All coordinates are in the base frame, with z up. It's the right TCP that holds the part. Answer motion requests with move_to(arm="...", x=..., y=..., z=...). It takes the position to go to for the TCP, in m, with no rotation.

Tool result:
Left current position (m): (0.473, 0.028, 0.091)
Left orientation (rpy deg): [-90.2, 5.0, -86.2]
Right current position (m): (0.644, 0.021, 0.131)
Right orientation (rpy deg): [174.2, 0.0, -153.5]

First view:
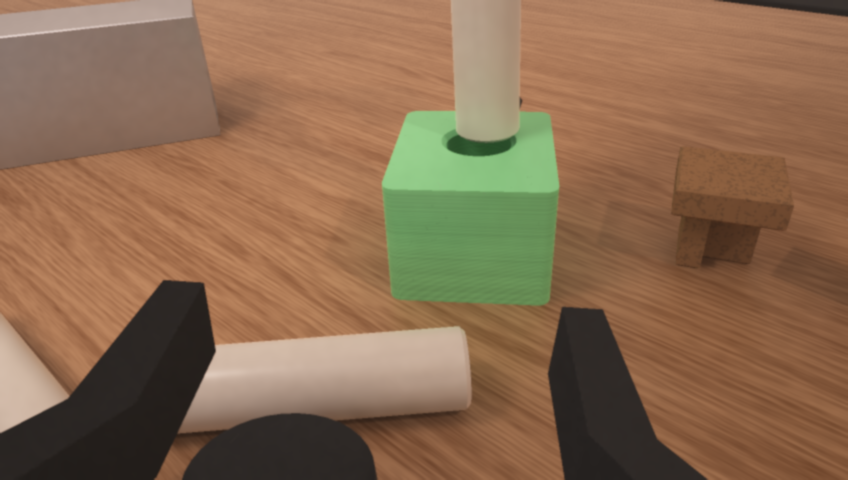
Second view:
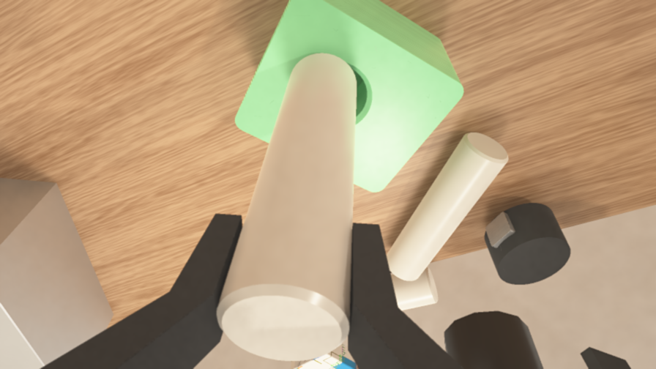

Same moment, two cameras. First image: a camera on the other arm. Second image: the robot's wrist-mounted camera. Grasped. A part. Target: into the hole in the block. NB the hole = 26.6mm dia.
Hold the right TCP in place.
move_to(arm="right", x=0.644, y=0.021, z=0.131)

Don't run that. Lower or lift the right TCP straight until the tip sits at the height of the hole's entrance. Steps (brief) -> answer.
Now at (0.644, 0.021, 0.131)
Move by (0.000, 0.000, -0.001)
x: 0.644 + 0.000 = 0.644
y: 0.021 + 0.000 = 0.021
z: 0.131 - 0.001 = 0.130
Answer: move_to(arm="right", x=0.644, y=0.021, z=0.130)
